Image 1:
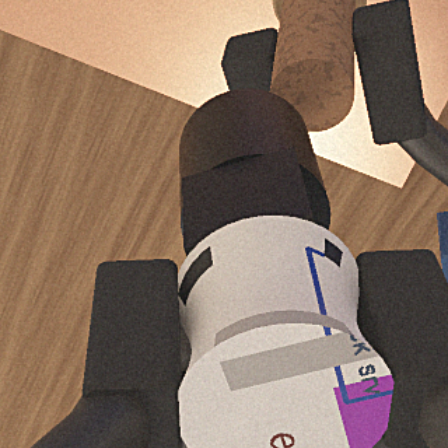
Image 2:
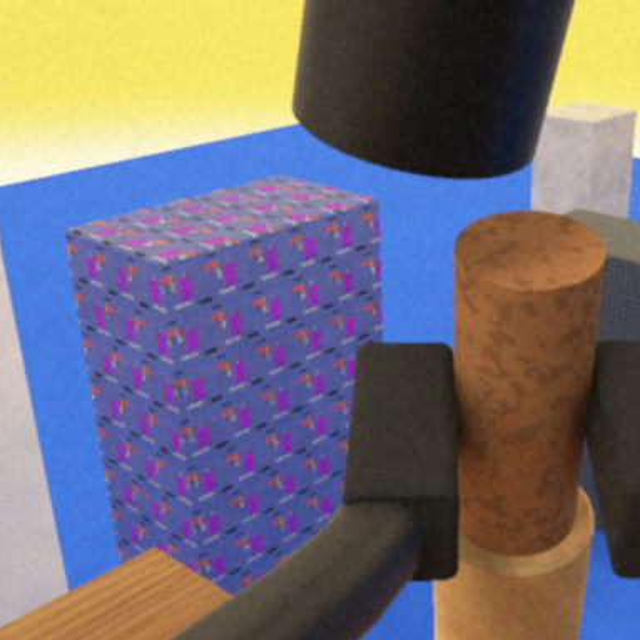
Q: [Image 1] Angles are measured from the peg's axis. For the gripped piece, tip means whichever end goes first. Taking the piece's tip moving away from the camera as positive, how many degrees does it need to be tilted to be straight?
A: -9.2°
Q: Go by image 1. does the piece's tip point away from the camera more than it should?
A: yes
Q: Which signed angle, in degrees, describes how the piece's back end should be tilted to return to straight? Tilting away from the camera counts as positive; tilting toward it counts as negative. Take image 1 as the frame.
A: +9.2°
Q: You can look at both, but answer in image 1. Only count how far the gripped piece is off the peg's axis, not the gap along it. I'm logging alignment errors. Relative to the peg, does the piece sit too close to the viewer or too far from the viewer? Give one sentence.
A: It sits too far from the viewer.
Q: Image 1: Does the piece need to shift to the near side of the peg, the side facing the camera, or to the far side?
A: near
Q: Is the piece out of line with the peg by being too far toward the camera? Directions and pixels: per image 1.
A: No
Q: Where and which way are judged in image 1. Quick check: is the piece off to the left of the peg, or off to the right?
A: It's off to the left.
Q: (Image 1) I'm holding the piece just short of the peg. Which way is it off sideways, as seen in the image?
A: Left.
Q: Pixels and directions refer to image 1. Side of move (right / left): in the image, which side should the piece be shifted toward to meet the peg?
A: Right
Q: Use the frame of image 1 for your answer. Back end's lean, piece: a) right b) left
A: a
